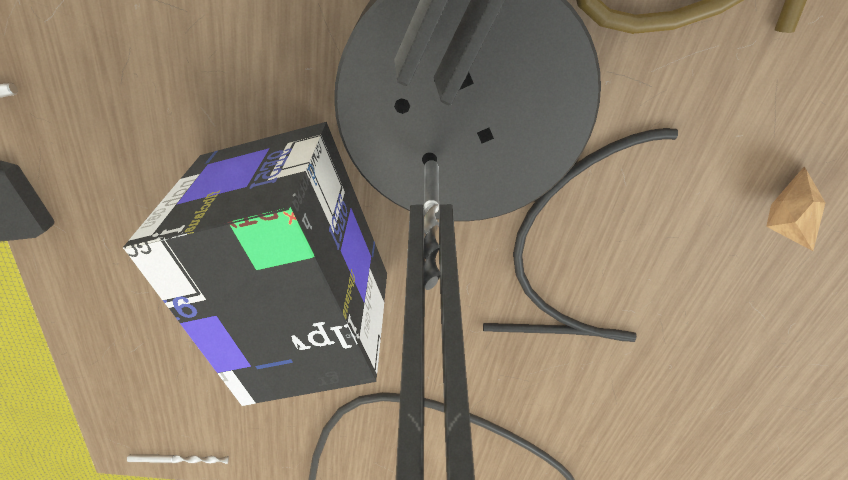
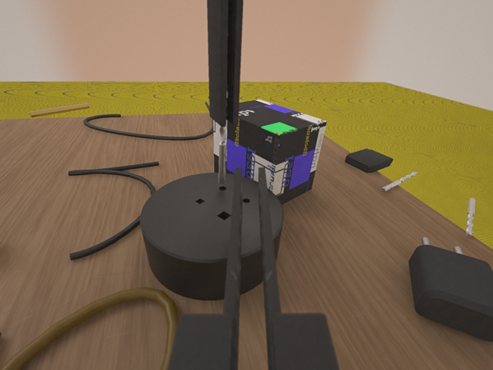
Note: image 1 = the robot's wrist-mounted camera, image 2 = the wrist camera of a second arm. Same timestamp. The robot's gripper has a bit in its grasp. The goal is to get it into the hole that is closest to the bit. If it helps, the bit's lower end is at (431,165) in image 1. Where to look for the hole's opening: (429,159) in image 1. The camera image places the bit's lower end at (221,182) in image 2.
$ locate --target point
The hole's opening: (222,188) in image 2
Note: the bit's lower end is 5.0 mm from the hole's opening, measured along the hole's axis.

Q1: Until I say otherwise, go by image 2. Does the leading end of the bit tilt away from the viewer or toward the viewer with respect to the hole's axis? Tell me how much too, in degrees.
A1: Away, 2.0 deg
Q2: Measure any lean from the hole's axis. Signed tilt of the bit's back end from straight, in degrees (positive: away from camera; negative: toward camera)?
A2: -2.0°
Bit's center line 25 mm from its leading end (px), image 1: (431,199)
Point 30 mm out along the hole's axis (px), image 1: (430,202)
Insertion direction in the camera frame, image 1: [0.00, -0.57, 0.82]
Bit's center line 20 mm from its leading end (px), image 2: (222,157)
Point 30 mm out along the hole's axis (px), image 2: (222,149)
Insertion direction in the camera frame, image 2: [-0.05, 0.85, 0.53]
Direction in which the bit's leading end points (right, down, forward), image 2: [-0.08, 0.83, 0.56]
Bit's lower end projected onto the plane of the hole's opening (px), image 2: (221,188)
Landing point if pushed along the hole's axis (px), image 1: (431,159)
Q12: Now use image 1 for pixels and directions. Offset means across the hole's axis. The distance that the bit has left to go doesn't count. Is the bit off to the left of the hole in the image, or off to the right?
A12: It's off to the right.
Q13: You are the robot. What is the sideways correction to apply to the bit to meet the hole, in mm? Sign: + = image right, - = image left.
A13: -0.6 mm
